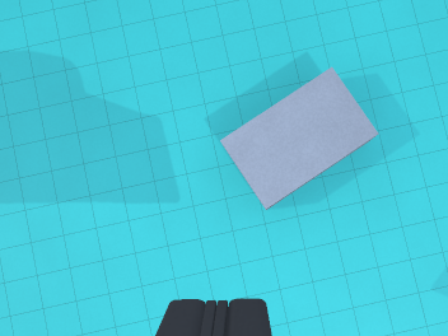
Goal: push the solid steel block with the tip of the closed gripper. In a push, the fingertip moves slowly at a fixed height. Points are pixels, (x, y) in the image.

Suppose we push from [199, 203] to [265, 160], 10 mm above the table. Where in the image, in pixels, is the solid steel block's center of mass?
[297, 141]

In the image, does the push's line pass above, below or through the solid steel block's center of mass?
Through it

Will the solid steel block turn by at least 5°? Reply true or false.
false
